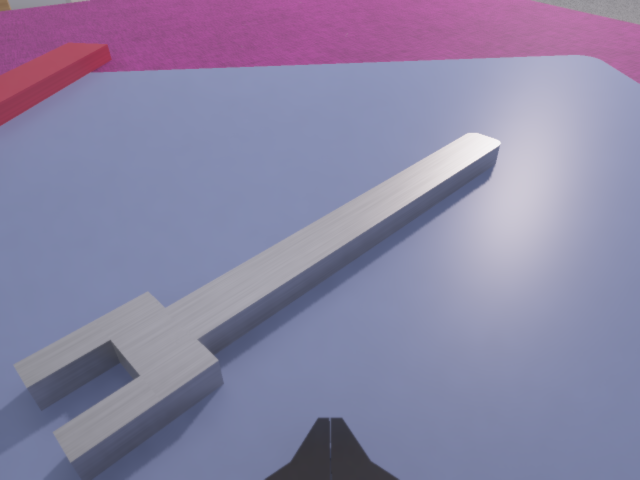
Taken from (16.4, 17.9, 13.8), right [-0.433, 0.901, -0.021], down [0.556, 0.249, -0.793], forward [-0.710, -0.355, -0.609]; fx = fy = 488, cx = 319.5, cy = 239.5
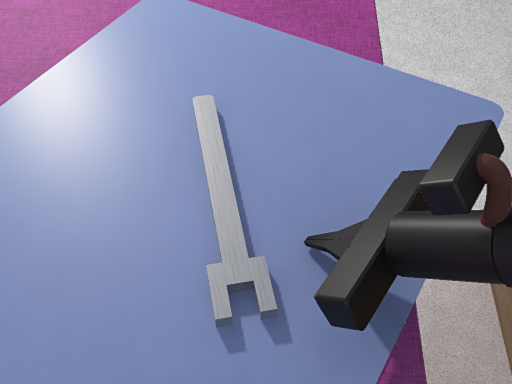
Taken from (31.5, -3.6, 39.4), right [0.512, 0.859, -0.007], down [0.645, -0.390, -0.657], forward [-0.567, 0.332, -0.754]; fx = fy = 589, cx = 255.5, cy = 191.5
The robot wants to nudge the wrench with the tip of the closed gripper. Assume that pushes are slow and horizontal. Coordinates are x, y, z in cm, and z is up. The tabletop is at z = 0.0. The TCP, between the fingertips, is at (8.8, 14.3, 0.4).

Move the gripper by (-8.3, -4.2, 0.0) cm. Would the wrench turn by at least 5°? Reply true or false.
false

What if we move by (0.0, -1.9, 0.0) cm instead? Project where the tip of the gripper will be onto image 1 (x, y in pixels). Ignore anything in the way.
(275, 400)

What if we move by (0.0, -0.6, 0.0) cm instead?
(311, 414)
